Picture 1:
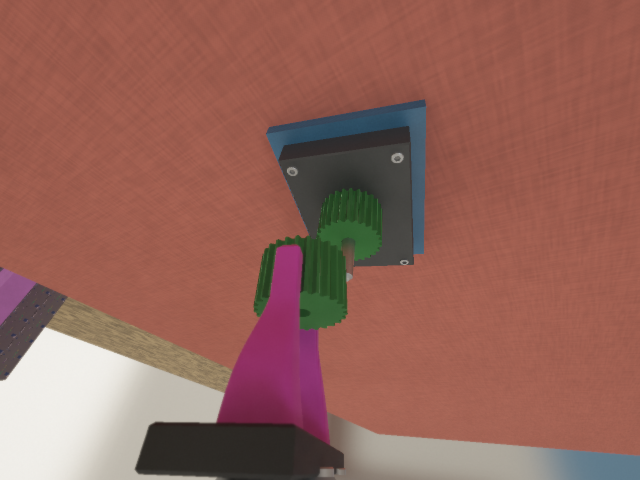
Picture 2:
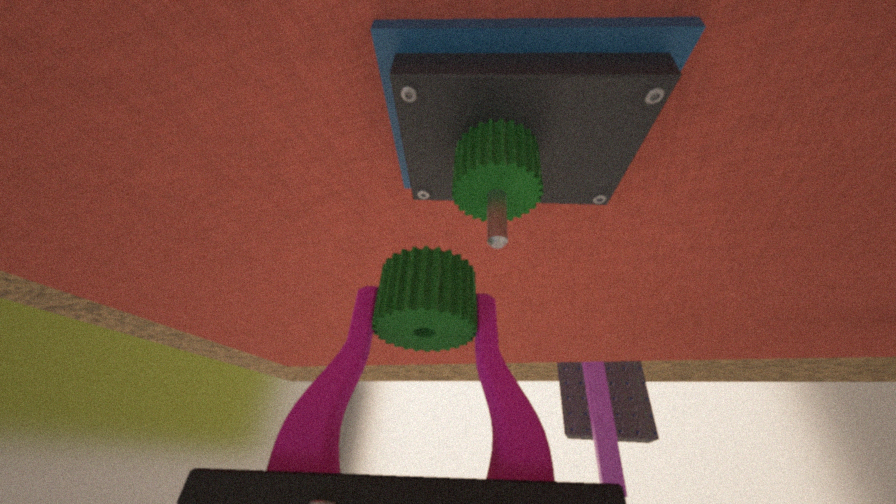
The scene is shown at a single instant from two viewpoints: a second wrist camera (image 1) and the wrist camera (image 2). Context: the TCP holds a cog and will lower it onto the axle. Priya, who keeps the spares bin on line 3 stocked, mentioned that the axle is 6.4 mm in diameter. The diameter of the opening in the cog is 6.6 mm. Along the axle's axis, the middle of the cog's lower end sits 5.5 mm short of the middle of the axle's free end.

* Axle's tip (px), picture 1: (345, 279)
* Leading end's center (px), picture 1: (304, 261)
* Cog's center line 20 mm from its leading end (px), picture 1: (300, 311)
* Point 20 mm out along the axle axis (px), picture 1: (340, 323)
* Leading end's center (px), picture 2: (428, 274)
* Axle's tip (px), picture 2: (497, 245)
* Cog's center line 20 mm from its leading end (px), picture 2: (424, 331)
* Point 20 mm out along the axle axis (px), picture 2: (498, 306)
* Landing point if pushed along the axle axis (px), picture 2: (430, 260)
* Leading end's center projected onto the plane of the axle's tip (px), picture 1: (306, 249)
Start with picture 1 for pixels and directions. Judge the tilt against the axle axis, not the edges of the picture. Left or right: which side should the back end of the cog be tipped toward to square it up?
Left
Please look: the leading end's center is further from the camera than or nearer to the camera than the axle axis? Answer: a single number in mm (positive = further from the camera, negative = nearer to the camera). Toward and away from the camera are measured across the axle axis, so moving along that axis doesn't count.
-17
